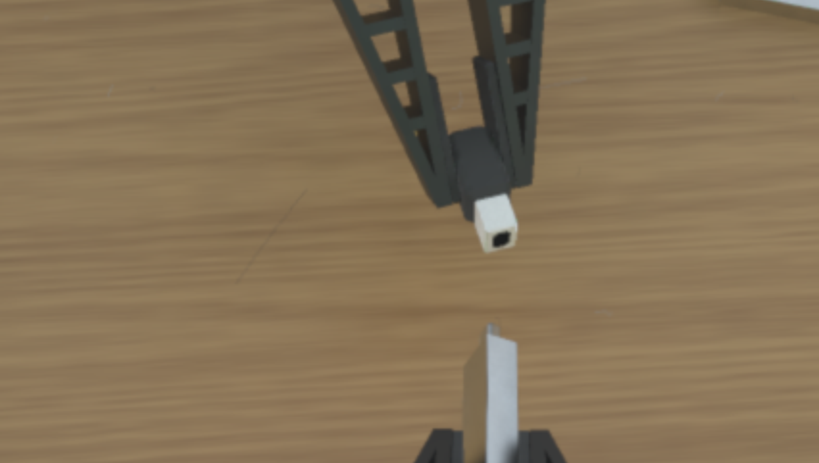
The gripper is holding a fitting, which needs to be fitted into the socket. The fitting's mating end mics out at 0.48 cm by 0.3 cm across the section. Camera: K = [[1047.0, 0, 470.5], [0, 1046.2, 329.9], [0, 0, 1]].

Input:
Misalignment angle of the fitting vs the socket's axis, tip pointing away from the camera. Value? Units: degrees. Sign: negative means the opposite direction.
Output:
16.2
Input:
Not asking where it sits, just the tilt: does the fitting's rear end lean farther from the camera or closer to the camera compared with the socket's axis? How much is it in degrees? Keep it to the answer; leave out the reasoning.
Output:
closer, 16.2°
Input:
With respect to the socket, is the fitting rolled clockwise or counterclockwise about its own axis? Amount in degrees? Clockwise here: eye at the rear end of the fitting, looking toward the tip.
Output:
Unclear from this view: probably between 30.0° clockwise and 5.0° counterclockwise. A closer look or another angle would help.
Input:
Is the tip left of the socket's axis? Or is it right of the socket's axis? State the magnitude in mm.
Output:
left, 8 mm
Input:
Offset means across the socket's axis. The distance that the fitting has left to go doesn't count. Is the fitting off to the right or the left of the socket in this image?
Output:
The left
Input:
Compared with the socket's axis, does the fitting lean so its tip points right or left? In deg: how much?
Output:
right, 14.5°
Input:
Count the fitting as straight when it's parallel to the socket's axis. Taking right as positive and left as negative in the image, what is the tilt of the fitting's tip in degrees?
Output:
14.5°
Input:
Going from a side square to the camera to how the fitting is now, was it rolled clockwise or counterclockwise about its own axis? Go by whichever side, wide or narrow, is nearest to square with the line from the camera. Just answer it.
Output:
clockwise
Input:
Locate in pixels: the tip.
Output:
(490, 329)
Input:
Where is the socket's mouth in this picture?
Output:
(501, 239)
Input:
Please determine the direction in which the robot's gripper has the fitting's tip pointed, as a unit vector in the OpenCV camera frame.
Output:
[0.02, -0.77, 0.64]
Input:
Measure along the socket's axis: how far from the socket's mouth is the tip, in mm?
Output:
16 mm
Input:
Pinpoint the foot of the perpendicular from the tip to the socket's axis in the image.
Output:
(528, 313)
